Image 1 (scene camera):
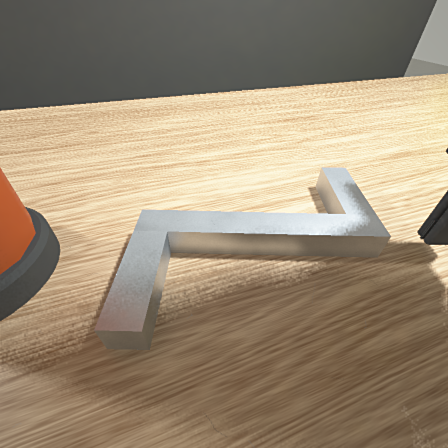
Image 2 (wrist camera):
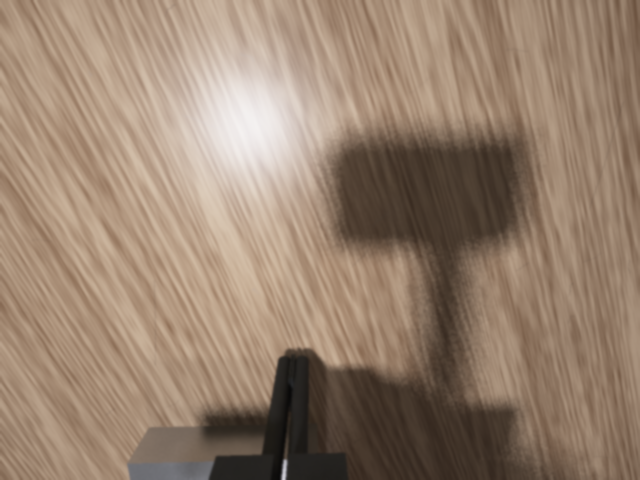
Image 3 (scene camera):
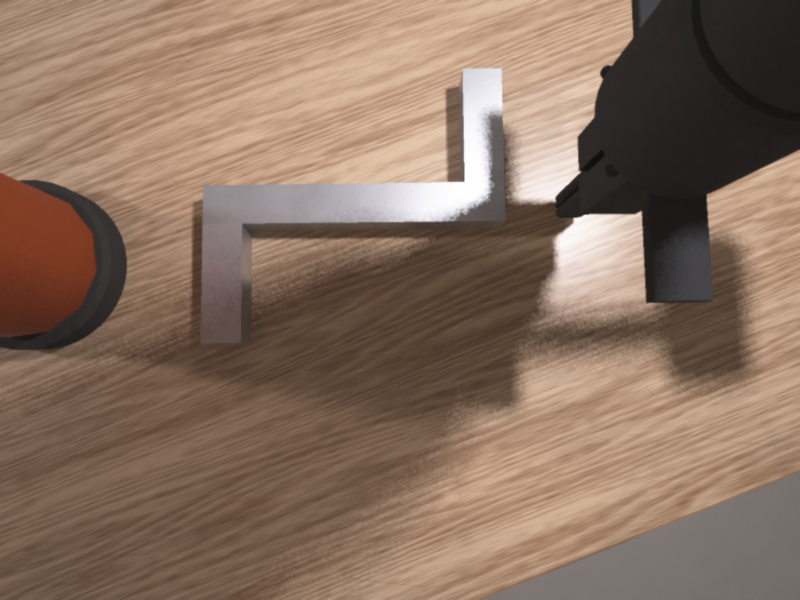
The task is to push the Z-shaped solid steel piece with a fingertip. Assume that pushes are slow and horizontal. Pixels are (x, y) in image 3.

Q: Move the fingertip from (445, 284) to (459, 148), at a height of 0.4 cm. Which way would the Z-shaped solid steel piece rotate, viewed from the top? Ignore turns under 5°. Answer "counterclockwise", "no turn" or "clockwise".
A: counterclockwise
